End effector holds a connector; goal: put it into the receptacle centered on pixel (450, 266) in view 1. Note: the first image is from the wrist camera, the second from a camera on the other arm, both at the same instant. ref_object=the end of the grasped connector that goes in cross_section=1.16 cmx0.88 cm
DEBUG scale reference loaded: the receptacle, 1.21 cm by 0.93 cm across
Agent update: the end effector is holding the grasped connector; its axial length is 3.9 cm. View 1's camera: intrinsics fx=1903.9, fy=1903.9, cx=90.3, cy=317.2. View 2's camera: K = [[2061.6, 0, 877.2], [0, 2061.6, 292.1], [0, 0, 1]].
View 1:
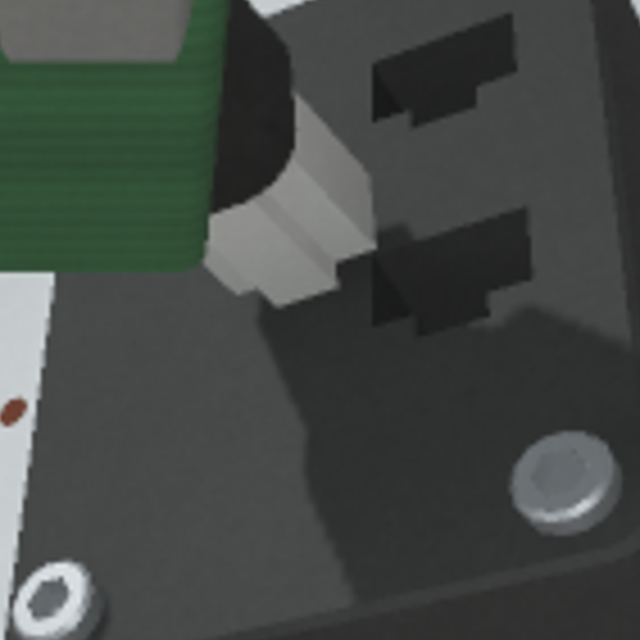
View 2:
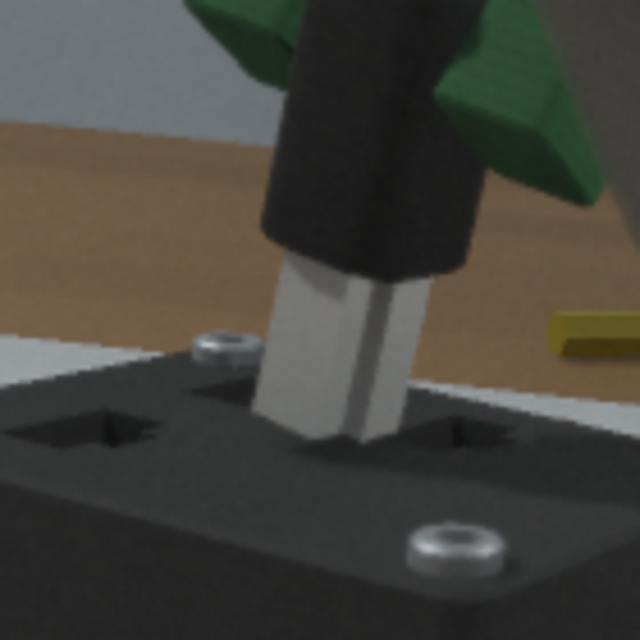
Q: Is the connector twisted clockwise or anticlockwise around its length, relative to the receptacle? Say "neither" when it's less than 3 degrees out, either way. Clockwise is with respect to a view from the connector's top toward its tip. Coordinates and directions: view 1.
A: neither
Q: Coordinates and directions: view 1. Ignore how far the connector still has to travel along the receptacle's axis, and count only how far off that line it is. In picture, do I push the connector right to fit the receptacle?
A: Yes
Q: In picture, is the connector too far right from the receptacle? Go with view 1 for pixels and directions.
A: No
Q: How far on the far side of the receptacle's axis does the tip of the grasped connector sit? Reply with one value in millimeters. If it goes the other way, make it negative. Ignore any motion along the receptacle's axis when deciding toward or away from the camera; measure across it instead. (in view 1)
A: +9.1
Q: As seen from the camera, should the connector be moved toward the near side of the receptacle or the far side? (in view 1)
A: near
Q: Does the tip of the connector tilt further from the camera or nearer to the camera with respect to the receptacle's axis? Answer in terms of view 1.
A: Further
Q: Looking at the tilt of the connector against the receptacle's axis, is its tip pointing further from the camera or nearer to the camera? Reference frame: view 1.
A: Further
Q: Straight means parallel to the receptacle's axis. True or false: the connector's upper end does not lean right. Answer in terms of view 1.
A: true
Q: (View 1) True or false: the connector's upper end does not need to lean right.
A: false
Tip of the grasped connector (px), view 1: (304,236)
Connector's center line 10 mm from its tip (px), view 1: (239,170)
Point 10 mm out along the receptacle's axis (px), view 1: (391,178)
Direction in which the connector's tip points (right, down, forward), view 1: [0.54, 0.44, 0.72]
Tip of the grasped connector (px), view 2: (327,415)
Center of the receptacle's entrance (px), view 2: (448,433)
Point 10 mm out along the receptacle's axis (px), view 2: (457,323)
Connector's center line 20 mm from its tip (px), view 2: (375,193)
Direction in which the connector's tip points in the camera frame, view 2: [-0.26, 0.93, 0.25]
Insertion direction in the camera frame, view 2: [-0.11, 0.98, 0.17]
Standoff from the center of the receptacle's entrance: 2.4 mm
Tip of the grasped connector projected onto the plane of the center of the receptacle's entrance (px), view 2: (325,442)
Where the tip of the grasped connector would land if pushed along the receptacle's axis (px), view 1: (318,256)
